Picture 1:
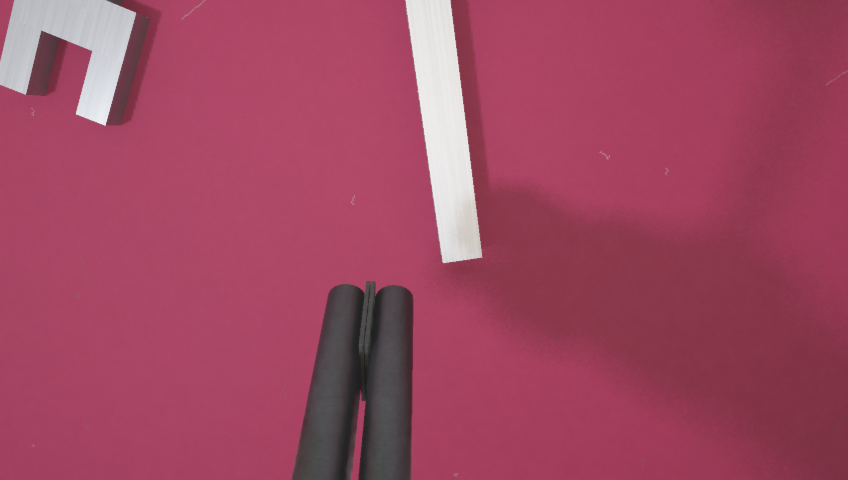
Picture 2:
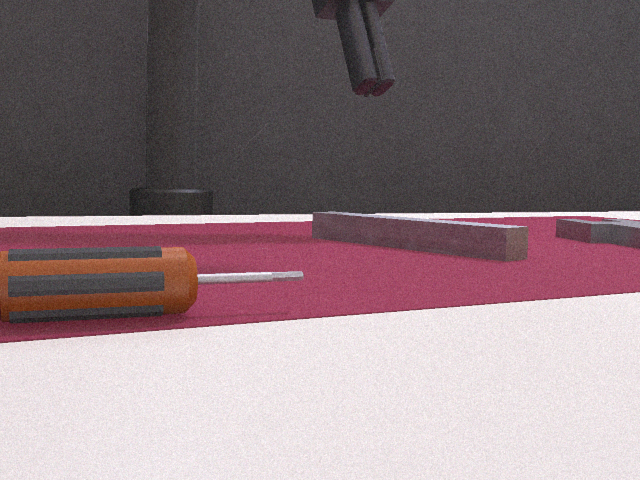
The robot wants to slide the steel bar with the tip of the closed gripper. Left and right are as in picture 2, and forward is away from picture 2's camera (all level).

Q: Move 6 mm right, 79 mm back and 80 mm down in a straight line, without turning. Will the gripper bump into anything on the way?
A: Yes
